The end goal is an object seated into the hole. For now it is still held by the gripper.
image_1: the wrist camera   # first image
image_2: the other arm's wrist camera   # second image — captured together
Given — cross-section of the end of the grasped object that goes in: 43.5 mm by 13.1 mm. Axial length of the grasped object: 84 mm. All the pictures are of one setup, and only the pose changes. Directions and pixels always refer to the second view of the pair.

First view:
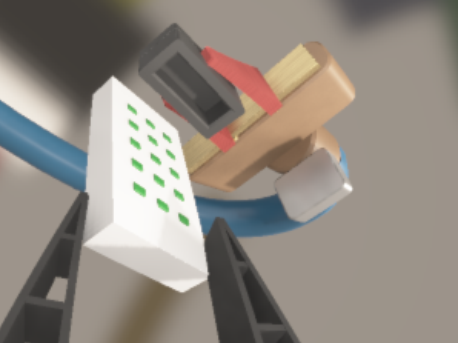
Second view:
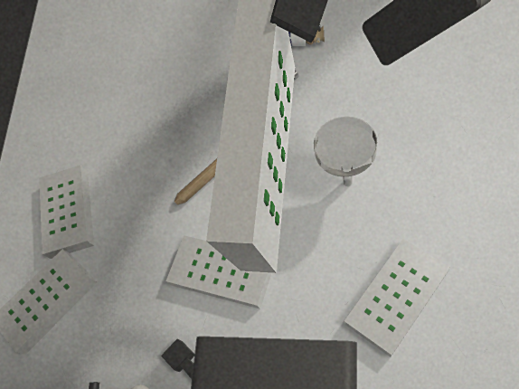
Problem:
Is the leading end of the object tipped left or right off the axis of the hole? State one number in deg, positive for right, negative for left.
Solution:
-1.8

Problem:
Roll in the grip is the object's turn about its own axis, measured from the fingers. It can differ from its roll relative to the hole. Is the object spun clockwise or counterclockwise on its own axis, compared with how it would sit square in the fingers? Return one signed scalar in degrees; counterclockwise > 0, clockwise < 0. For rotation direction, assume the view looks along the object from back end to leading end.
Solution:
-31.2

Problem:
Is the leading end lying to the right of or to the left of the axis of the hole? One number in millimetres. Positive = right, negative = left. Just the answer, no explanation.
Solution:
-14.2

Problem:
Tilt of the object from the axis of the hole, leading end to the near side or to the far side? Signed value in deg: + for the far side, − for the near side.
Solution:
4.9

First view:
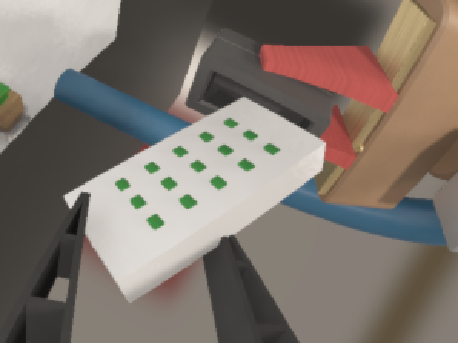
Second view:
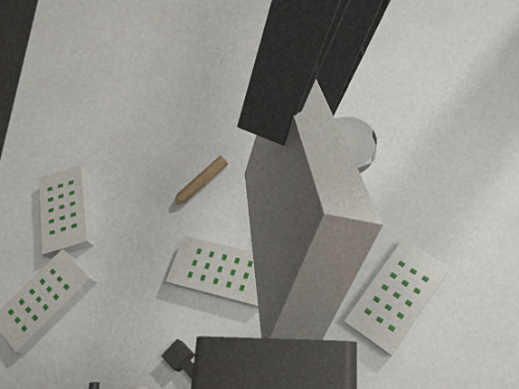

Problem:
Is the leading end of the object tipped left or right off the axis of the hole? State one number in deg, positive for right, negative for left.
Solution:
10.2

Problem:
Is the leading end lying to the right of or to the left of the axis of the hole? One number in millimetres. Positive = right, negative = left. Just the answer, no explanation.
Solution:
5.4

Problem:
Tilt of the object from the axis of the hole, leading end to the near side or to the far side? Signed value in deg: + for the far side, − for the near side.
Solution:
-31.8

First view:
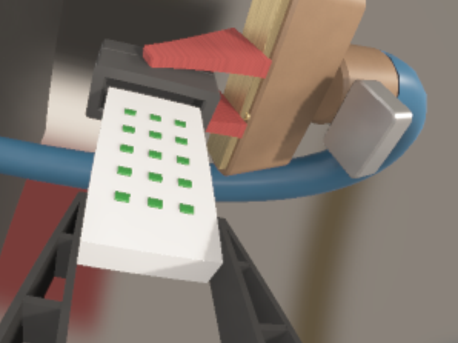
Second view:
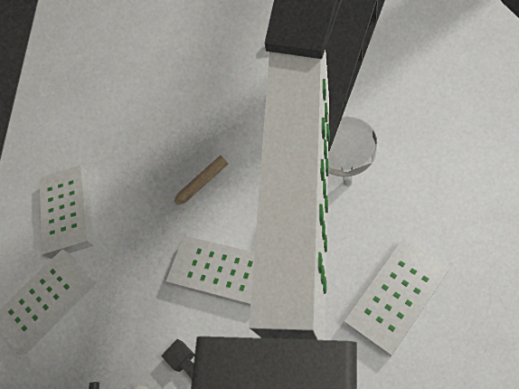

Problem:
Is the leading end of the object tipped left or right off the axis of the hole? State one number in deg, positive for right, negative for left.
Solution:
0.0

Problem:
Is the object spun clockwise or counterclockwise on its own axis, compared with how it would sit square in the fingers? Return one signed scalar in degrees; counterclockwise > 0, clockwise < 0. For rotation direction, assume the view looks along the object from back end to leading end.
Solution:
0.0

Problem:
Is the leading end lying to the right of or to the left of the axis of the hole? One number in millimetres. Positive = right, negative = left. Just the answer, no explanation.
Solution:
0.0

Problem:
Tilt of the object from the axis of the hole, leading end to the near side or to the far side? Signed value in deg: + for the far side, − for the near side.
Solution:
0.0

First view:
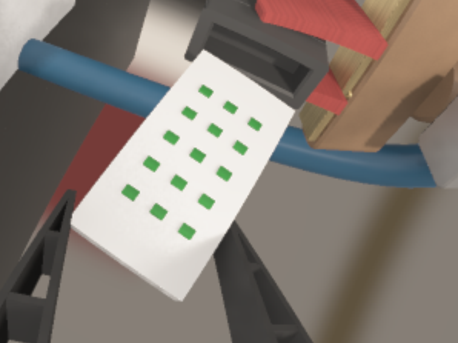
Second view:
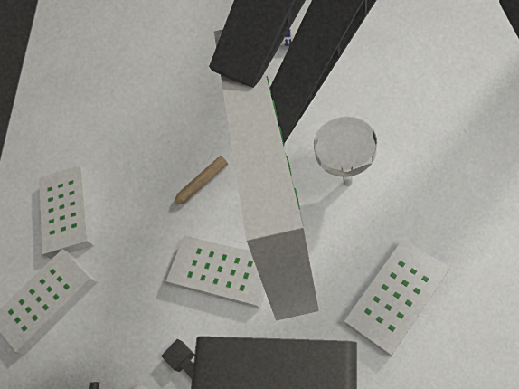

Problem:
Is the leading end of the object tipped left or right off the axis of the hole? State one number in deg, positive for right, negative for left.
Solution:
12.7

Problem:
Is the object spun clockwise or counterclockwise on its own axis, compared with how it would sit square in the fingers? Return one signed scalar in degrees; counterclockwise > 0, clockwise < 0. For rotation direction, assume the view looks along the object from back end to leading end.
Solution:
7.4

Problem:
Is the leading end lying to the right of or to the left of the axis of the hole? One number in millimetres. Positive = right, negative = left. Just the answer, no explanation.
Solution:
-1.9

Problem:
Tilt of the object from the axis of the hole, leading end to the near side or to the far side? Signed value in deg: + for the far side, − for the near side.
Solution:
-16.3

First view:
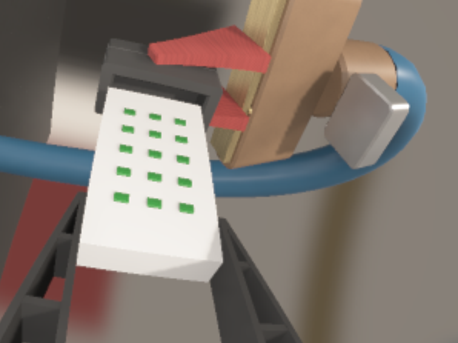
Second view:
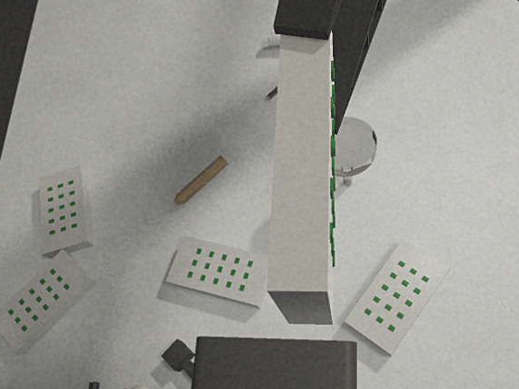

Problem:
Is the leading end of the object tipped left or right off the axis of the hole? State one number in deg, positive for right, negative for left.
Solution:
0.5

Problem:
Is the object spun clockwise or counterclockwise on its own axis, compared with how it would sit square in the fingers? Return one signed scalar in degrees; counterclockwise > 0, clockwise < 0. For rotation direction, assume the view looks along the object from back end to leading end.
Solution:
1.8

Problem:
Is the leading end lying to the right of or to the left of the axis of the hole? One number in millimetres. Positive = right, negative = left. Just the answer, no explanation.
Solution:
2.7

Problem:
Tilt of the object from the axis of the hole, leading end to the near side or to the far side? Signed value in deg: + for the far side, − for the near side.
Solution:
-0.1
